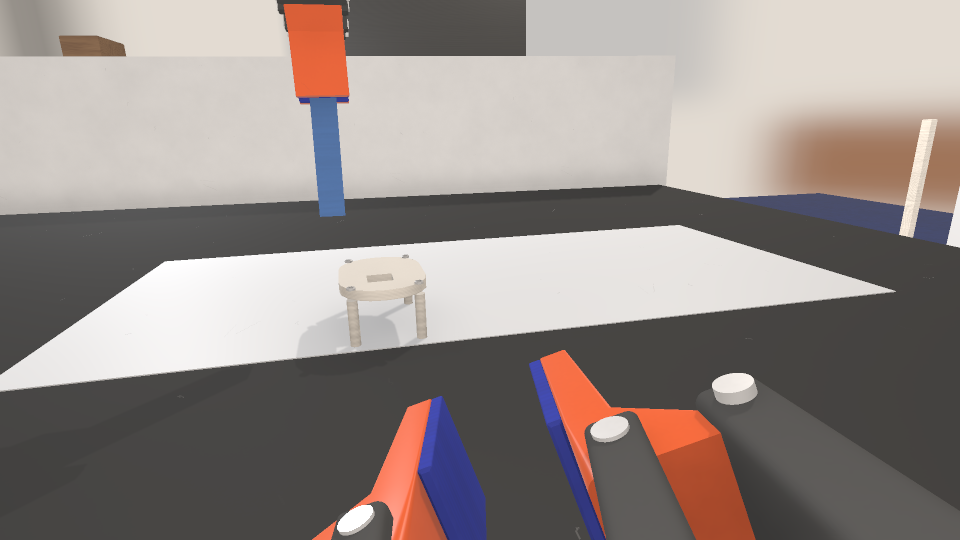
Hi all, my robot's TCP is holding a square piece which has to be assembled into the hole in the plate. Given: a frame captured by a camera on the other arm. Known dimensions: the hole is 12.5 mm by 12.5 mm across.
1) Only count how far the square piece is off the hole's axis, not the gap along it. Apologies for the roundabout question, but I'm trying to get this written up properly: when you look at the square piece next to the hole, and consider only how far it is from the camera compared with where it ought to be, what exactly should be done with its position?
Move it closer to the camera

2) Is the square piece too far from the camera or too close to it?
Too far from the camera, by 16.7 mm.

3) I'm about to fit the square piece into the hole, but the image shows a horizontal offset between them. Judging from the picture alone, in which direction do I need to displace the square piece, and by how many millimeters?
Right, 19.9 mm.

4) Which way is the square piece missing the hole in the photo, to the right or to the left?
It's missing it to the left.

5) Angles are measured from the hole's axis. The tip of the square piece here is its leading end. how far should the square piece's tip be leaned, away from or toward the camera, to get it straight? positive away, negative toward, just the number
+2.9°
